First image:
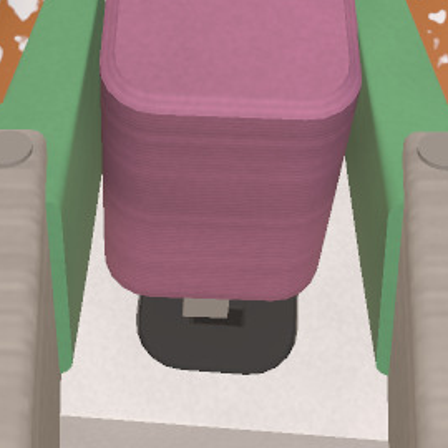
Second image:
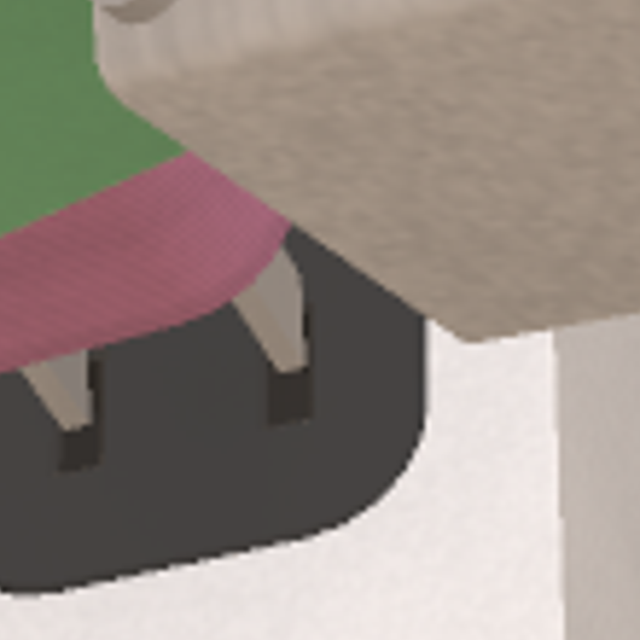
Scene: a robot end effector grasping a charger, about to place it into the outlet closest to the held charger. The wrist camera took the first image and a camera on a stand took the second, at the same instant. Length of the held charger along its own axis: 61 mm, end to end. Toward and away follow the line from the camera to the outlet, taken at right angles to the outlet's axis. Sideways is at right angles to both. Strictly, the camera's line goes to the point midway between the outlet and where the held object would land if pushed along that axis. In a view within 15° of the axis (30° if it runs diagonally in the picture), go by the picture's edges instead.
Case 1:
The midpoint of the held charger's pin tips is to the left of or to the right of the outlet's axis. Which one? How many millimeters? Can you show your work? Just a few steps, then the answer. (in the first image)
Tip at (205, 270), outlet at (220, 274)
Gap along the axis ≈ 5.6 mm
Pushed straight in, it lands at (204, 289)
Its miss has a component of 14.5 px to the left
Scale that way ≈ 6.64 px/mm
Offset = 14.5 / 6.64 = 2.2 mm
Final answer: 2.2 mm left
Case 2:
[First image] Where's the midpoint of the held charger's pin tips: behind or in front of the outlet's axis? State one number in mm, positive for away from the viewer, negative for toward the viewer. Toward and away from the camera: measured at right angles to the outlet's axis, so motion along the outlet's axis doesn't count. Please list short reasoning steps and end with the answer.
The first image: tip at (205, 270), outlet at (220, 274)
The second image: tip at (185, 357), outlet at (181, 389)
Let g be the gap along the axis, d the offset away from the first image's camera, and s the offset to the right in the first image
s ≈ -2.2 mm
In the first image it looks 0.3 mm out along the axis: 0.46 g + 0.89 d + 0.01 s = 0.3
In the second image it looks 1.3 mm out along the axis: 0.66 g + 0.36 d + 0.66 s = 1.3
Solving: g = 5.5 mm, d = -2.5 mm
Final answer: -2.5
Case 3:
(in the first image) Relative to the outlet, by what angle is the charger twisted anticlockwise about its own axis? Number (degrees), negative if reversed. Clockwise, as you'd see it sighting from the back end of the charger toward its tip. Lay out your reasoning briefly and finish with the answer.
Across its tip, its midline runs from (184, 270) to (226, 271)
Matched to the outlet, that would run from (184, 268) to (226, 272)
So it's rolled about 3° anticlockwise
Final answer: 3
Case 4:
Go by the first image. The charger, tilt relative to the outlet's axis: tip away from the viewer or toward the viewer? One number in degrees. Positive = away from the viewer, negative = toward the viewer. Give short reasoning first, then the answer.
If it were straight, the charger would be seen about 28° from end-on
It's seen about 27° from end-on
Its back end leans 28 - 27 = 1° toward the viewer, so its tip points away from the viewer
Final answer: 1
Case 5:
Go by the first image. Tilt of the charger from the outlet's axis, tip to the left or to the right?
Left
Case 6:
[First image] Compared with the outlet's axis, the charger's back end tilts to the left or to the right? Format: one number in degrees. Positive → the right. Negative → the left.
2
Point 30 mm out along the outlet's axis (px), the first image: (225, 163)
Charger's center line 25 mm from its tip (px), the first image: (214, 179)
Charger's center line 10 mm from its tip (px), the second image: (115, 252)
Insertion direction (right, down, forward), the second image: [0.33, 0.50, 0.80]
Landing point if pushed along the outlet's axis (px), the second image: (223, 410)
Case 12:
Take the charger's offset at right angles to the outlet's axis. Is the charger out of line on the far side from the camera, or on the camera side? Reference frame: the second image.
On the camera side, 3.1 mm.
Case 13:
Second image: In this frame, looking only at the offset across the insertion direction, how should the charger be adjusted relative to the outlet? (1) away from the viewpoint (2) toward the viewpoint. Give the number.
1
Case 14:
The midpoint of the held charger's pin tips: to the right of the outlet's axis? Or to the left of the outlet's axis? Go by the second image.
Right
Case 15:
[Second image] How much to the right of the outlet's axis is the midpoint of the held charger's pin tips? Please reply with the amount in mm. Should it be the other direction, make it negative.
1.2
